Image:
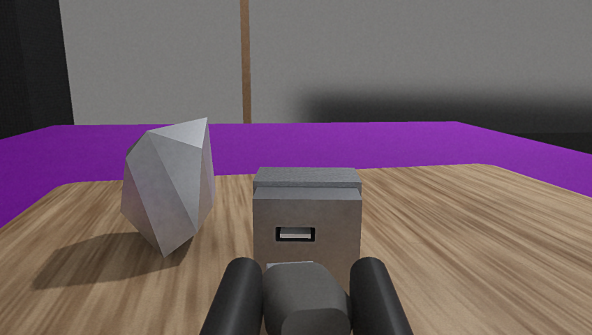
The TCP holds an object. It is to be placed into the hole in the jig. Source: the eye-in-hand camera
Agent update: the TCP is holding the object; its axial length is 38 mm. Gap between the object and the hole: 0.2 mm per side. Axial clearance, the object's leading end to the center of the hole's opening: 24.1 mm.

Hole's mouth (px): [295, 234]
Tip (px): [289, 270]
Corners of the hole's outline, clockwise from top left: [275, 226], [315, 227], [314, 241], [275, 241]
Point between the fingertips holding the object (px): [306, 289]
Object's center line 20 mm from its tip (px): [300, 295]
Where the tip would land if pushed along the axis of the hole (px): [292, 233]
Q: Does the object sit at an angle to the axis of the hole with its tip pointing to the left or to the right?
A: Left
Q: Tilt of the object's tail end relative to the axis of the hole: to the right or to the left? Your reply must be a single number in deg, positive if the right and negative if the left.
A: 7.7
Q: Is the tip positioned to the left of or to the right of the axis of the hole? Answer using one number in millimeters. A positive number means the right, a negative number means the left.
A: -0.7
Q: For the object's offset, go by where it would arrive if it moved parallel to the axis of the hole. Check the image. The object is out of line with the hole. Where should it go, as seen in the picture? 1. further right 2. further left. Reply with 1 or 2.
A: 1
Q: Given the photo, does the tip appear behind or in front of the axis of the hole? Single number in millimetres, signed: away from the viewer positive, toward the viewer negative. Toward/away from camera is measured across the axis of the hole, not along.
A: -0.2
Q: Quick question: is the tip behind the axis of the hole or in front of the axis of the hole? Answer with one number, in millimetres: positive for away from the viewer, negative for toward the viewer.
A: -0.2
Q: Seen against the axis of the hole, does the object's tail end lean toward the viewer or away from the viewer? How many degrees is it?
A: 14.2° toward
